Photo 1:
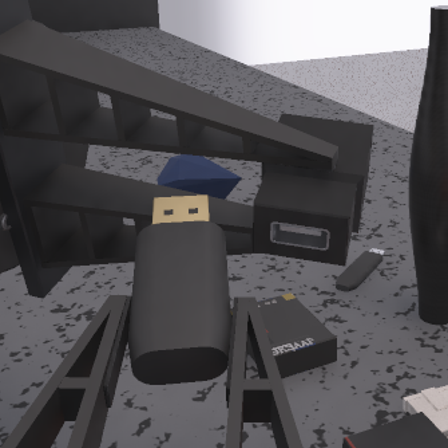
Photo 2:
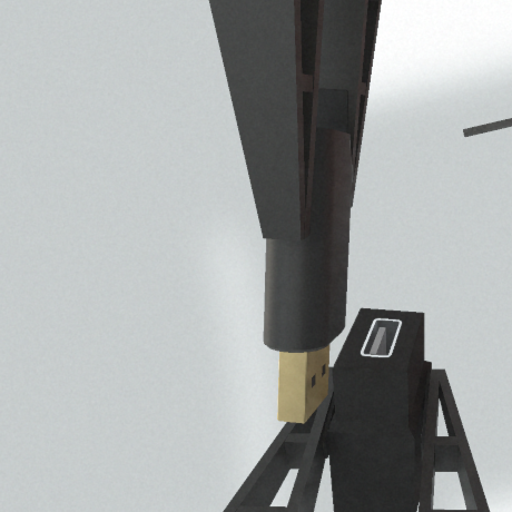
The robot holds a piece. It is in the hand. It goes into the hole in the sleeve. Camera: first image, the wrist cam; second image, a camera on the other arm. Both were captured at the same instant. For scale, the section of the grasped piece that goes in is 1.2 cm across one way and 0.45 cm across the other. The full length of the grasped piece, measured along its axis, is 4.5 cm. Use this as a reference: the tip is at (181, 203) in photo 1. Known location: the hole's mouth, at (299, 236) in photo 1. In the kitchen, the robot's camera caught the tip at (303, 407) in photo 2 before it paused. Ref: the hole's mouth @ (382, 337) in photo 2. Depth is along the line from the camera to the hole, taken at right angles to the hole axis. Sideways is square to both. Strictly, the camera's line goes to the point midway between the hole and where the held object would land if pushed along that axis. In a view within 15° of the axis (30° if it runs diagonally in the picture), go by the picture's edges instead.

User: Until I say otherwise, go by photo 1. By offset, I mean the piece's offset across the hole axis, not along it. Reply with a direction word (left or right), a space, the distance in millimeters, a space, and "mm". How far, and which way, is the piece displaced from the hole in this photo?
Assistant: left 28 mm
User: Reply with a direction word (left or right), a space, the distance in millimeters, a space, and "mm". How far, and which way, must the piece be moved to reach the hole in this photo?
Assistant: right 28 mm
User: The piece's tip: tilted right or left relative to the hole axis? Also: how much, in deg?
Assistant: Left, 18°
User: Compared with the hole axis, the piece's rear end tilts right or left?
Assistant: Right
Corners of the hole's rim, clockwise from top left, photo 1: (272, 223), (327, 231), (326, 248), (272, 240)
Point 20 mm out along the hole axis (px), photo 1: (281, 297)
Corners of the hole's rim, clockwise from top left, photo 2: (376, 319), (399, 321), (388, 356), (362, 354)
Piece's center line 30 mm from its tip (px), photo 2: (310, 226)
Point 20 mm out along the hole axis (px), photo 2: (379, 250)
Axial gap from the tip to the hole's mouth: 4 mm
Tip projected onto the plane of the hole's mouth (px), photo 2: (305, 424)
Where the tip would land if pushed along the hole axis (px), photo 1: (186, 194)
